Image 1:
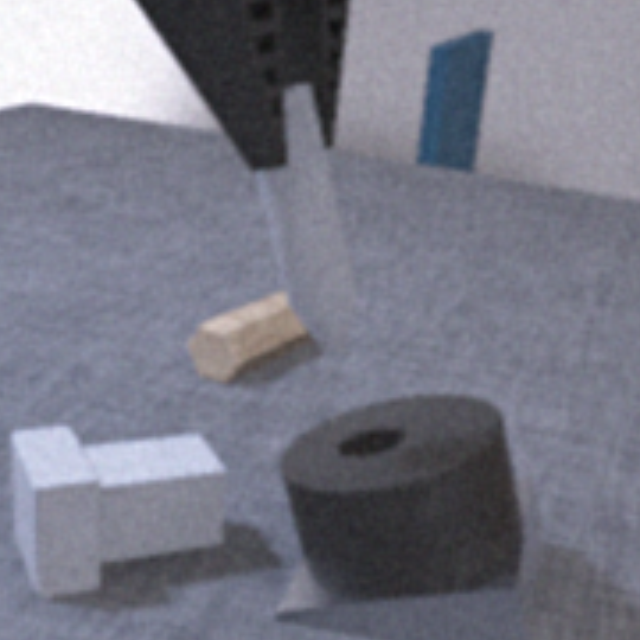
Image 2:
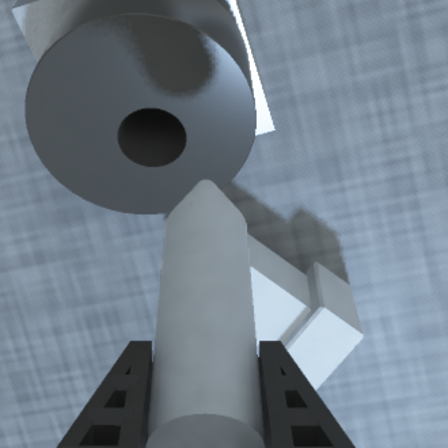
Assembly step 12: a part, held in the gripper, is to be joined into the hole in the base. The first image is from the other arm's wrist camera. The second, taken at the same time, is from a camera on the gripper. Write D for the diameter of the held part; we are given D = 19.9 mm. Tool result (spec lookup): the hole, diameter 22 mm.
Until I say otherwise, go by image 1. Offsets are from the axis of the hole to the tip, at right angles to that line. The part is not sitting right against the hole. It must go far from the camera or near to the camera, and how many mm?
Far from the camera, by 17.7 mm.
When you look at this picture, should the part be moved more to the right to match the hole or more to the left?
right
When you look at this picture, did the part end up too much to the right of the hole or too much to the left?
left
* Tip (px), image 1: x=336, y=355
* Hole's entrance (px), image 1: x=371, y=442
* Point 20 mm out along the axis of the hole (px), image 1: x=357, y=383
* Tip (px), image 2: x=205, y=187
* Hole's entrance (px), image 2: x=152, y=138
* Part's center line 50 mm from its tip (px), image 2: x=205, y=334
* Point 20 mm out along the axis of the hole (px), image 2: x=147, y=174
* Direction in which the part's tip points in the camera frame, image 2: [0.01, -0.50, 0.87]
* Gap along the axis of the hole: 35.8 mm
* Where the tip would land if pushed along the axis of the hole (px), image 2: x=205, y=120
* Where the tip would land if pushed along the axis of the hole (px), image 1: x=363, y=466
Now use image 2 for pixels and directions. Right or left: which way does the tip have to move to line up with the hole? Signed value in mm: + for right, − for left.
-16.4
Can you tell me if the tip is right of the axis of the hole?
Yes
